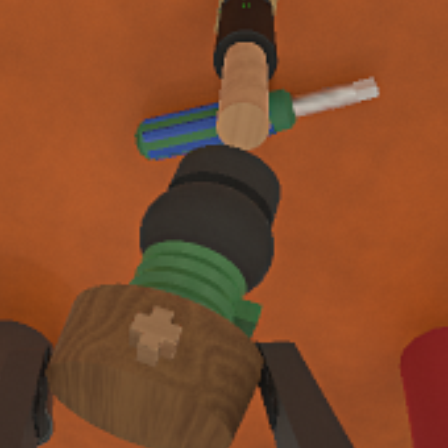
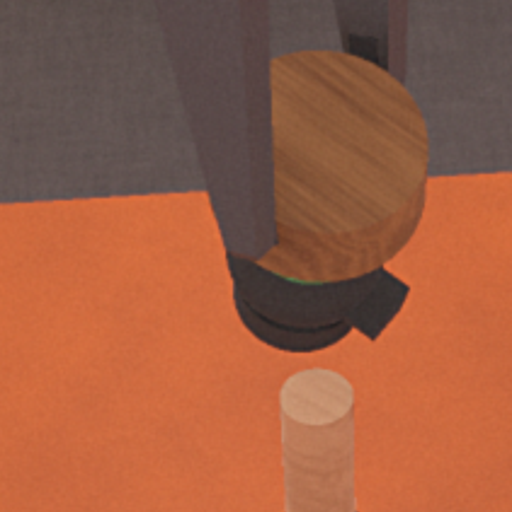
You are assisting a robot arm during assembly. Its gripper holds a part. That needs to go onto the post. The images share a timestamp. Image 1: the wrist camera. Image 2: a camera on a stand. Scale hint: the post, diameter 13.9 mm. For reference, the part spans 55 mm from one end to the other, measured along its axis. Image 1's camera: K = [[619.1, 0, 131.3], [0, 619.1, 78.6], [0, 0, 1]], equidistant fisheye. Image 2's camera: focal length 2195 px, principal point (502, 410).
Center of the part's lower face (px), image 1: (228, 184)
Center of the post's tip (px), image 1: (242, 127)
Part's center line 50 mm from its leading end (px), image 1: (146, 388)
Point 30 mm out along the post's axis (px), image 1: (239, 191)
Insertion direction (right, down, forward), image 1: [0.18, -0.39, 0.90]
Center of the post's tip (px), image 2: (316, 396)
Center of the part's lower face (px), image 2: (298, 294)
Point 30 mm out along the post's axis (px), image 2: (313, 288)
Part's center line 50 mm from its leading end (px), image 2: (321, 156)
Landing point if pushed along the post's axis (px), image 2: (302, 402)
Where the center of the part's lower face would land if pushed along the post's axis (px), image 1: (233, 120)
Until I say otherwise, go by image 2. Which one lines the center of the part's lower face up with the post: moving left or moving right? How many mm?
Right, 3 mm
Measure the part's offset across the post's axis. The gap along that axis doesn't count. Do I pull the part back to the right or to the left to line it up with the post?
right
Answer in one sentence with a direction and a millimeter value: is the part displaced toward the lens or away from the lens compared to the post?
It is displaced 1 mm toward the lens.
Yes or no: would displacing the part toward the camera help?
No
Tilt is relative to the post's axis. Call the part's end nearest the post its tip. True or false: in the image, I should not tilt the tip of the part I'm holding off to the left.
True
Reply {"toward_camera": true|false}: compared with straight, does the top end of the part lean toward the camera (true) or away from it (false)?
{"toward_camera": true}
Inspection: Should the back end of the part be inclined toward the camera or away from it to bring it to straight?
The back end should be inclined 17° away from the camera.
